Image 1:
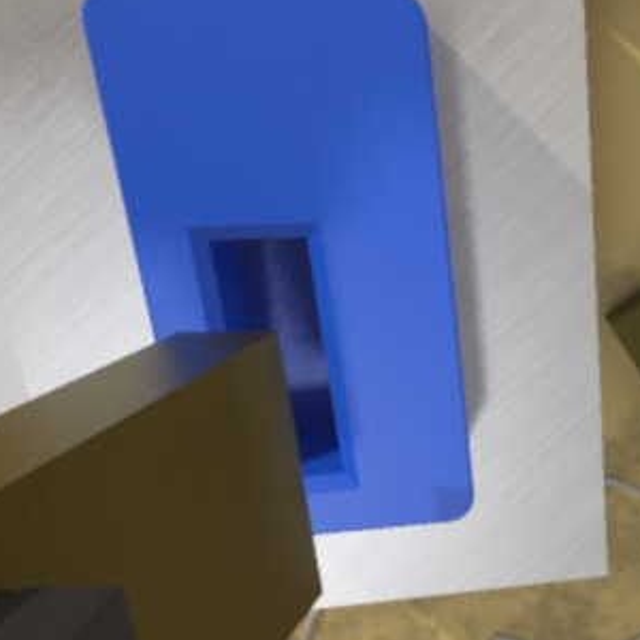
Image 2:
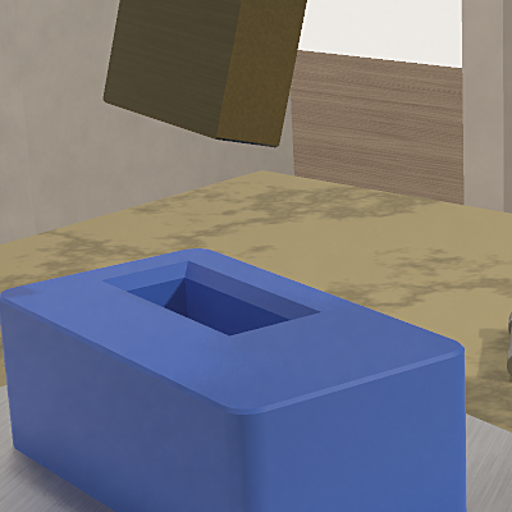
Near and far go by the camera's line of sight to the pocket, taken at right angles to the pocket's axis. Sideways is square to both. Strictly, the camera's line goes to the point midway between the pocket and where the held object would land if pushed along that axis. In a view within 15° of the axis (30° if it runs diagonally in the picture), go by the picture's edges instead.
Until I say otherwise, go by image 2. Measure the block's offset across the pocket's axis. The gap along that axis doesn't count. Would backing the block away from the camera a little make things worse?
Yes
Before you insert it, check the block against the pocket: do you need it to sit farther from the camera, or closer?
Closer
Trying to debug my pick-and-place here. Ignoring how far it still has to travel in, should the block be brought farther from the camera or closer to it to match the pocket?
Closer
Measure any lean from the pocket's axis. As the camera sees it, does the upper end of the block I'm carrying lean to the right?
Yes
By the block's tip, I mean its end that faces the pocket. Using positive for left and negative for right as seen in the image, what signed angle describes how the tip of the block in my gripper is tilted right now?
14°
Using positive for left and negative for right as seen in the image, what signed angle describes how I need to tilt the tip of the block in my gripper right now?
-14°
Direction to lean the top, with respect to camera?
Toward the camera.
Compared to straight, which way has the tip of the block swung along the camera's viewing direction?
Toward the camera
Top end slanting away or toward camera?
away
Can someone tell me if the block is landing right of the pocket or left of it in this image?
It's landing left of it.
